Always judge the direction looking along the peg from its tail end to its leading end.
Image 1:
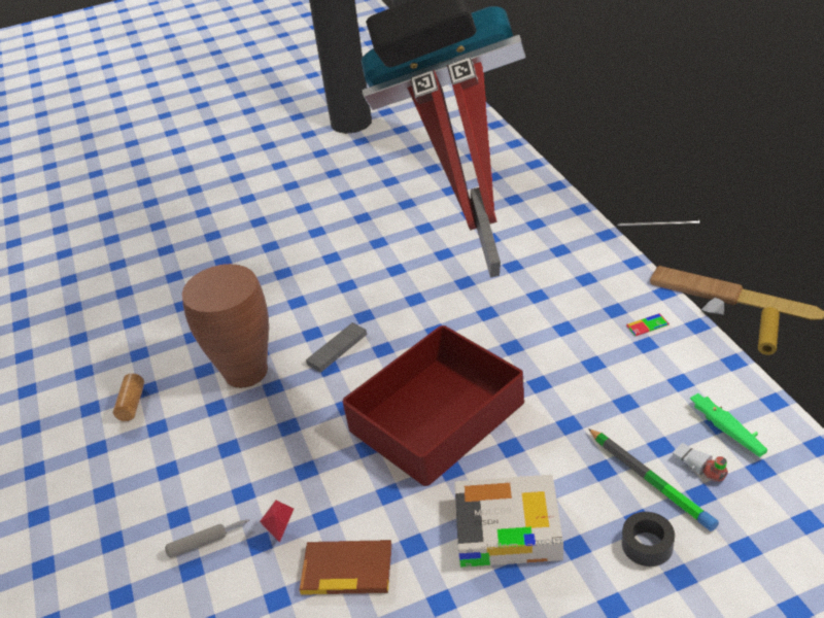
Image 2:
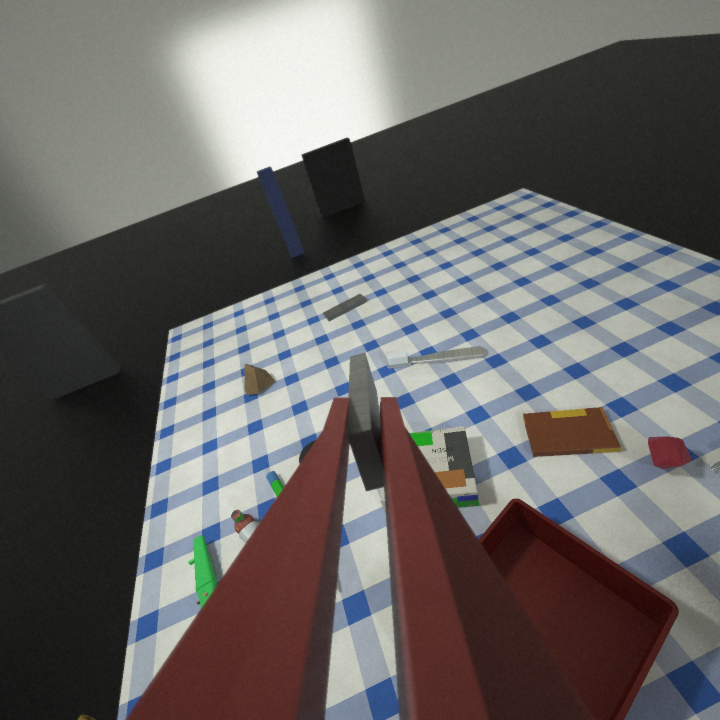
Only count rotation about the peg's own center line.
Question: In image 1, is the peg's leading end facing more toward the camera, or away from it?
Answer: Toward

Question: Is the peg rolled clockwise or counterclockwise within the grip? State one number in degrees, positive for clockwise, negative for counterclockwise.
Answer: -15

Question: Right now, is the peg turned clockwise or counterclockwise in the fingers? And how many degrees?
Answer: Counterclockwise, 15 deg
